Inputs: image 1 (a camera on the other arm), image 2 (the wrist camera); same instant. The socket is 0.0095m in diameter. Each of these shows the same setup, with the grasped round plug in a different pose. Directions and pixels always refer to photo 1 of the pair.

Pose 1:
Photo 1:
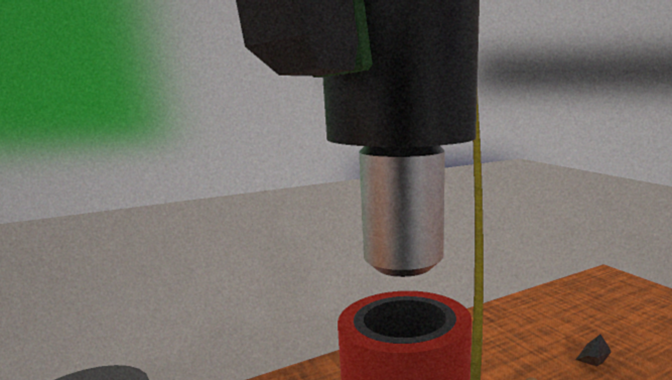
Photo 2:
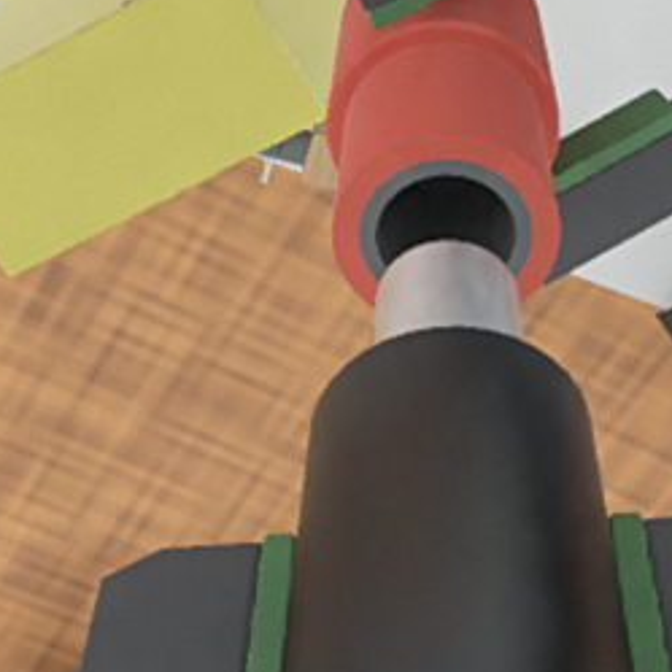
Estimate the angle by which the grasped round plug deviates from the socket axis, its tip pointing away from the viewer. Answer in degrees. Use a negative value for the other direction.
0.0
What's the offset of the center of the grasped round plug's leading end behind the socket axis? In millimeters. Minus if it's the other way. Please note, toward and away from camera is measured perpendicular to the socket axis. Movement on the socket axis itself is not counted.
0
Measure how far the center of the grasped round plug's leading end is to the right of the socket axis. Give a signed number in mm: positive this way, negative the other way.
0
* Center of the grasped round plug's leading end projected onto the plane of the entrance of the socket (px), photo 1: (405, 317)

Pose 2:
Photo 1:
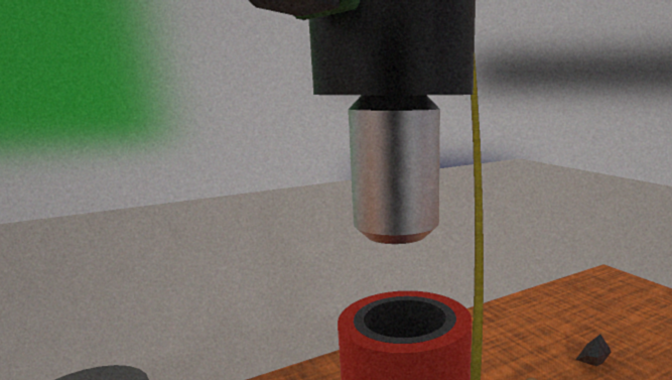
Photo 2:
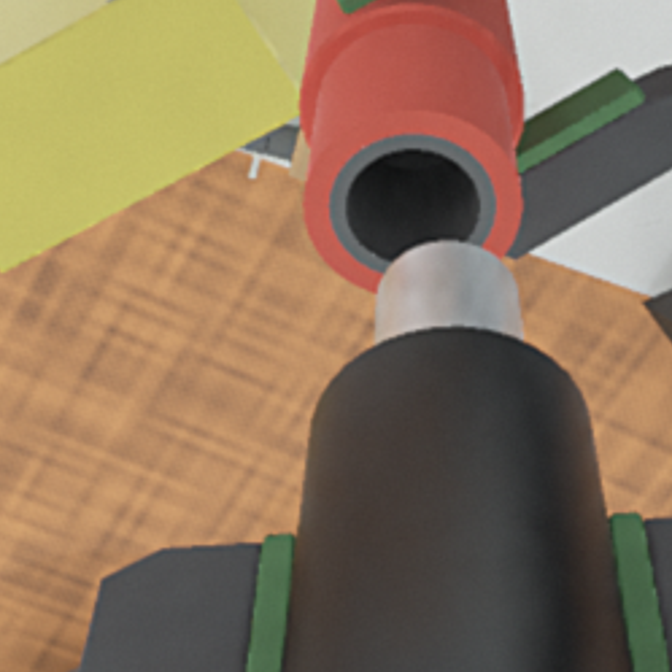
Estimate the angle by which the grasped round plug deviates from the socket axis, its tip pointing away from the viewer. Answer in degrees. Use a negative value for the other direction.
-0.6
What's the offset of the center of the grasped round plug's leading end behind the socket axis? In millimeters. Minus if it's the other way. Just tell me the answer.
-2
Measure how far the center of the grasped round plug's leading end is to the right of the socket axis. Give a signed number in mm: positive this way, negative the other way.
-1
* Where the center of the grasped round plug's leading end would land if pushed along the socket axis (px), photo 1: (398, 326)

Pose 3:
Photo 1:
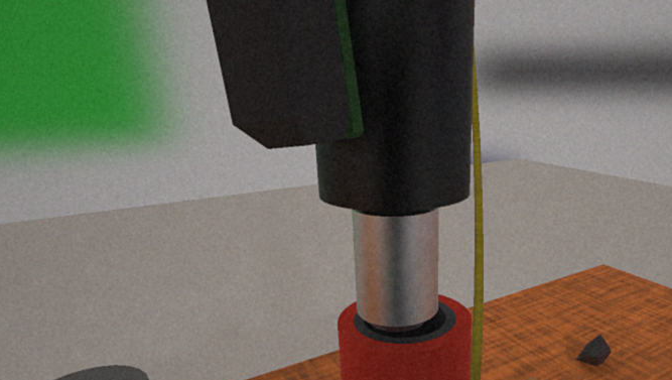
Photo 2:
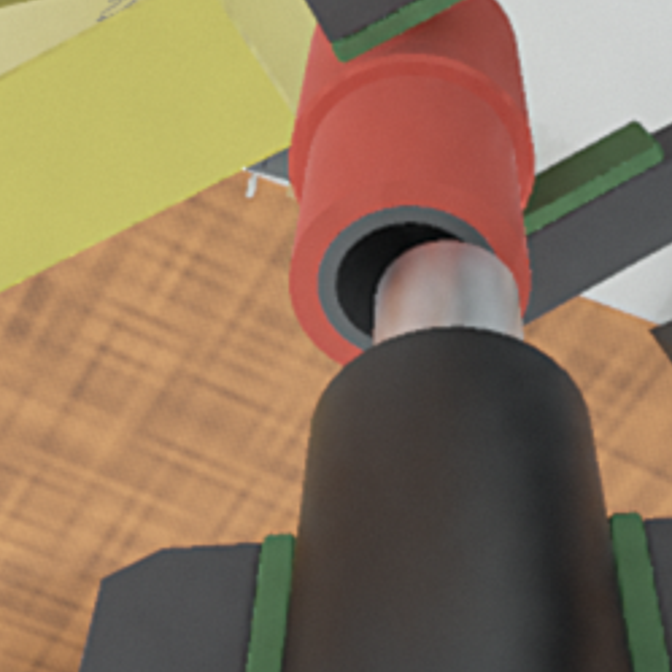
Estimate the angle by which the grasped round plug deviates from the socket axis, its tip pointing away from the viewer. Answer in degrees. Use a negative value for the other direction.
0.0
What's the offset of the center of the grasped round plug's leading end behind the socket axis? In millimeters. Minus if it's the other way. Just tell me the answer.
-2
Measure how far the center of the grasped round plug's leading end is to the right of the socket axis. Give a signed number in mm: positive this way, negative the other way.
-1
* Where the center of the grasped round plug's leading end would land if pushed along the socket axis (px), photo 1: (398, 327)

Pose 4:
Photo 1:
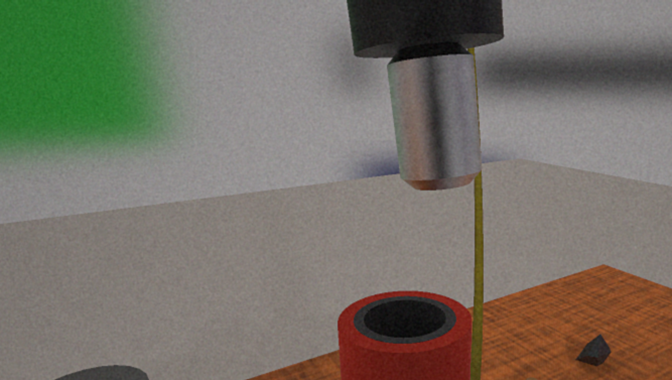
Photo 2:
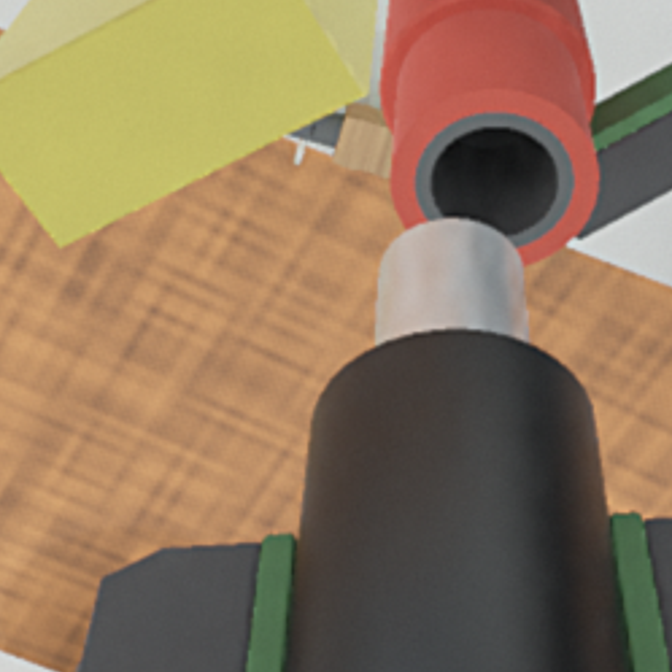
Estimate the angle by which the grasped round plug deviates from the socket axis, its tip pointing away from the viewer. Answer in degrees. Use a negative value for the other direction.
-2.4
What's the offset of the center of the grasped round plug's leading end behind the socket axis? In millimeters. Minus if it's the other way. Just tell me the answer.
2
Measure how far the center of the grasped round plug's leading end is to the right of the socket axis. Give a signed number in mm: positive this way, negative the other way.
4
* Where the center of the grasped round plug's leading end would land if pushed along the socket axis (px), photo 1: (441, 311)
